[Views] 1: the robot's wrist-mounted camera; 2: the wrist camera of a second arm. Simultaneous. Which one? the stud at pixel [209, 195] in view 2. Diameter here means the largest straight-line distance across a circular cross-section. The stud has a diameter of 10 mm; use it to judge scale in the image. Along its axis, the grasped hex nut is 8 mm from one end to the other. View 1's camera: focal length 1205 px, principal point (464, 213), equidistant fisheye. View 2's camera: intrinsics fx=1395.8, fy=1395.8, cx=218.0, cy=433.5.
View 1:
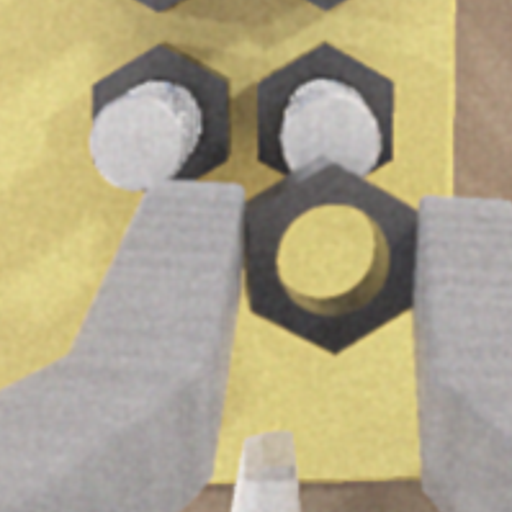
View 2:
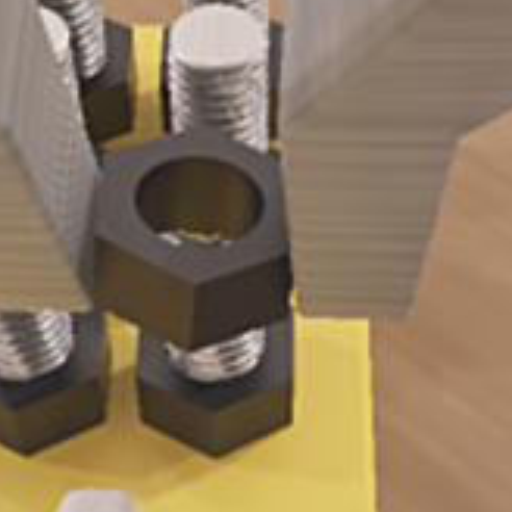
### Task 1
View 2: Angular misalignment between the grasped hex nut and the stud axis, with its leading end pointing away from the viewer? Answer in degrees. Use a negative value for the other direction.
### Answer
-2
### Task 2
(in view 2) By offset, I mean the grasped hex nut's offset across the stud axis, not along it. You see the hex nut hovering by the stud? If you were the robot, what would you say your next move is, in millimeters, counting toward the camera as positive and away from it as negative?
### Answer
-10.3 mm
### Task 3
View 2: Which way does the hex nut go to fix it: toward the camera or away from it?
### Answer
Away from the camera, 10.3 mm.
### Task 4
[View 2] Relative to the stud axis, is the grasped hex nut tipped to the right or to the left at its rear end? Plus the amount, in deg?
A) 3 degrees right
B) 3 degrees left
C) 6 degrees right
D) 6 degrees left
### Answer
C
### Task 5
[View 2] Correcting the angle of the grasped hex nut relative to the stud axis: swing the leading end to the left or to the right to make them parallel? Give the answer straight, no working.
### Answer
Right
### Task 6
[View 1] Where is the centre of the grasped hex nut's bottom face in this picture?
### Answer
(322, 246)
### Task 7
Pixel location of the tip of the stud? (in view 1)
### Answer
(331, 141)
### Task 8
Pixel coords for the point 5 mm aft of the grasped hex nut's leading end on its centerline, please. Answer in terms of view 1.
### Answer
(329, 254)
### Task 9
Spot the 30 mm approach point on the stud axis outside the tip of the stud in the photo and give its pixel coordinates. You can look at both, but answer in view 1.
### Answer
(343, 187)
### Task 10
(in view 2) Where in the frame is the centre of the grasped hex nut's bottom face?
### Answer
(193, 274)
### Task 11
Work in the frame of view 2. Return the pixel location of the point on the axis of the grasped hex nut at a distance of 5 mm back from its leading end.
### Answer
(197, 231)
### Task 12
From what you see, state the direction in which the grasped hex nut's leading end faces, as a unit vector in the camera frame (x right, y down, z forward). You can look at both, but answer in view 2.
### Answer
[-0.07, 0.60, 0.79]
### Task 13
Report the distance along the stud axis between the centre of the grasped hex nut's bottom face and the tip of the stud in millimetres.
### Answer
1.1 mm
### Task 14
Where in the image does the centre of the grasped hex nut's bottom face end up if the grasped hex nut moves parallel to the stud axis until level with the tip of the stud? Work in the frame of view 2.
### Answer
(193, 282)
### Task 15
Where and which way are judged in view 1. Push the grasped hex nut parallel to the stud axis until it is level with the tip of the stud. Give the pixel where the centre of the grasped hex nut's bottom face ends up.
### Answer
(322, 243)
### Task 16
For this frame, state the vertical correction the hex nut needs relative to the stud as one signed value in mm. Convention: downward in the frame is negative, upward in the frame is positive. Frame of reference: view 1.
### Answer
+10.4 mm
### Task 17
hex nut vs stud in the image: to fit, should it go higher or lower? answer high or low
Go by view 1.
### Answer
high
